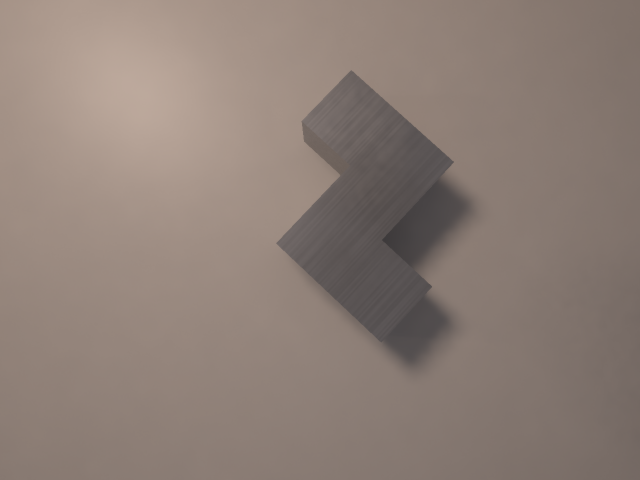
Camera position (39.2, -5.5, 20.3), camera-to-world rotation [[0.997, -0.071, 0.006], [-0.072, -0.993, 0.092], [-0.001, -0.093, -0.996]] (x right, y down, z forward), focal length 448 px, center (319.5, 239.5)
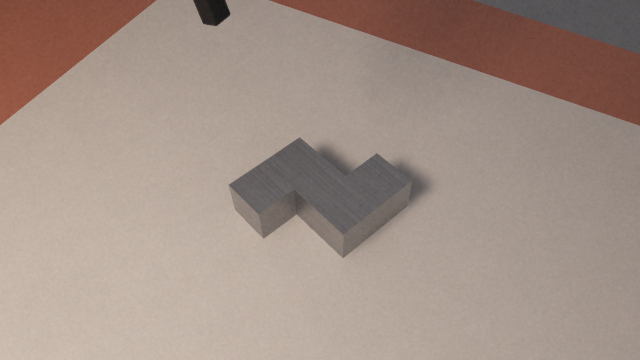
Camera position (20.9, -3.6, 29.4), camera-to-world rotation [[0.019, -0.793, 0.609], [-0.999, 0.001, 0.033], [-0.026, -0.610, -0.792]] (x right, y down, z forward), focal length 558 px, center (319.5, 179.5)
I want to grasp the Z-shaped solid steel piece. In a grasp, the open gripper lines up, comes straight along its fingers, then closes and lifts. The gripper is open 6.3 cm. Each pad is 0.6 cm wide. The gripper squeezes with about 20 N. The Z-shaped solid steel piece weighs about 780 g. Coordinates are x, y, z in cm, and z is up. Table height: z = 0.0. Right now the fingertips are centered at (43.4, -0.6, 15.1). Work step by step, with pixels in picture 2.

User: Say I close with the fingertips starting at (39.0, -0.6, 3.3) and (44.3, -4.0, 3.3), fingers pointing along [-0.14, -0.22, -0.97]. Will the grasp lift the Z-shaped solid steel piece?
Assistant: Open fingertips: (284, 206) and (344, 137)
Their height above the table: 3.3 cm
Way in: clear.
Between the pads: nothing. They close 0.6 cm short of it.
Answer: No.
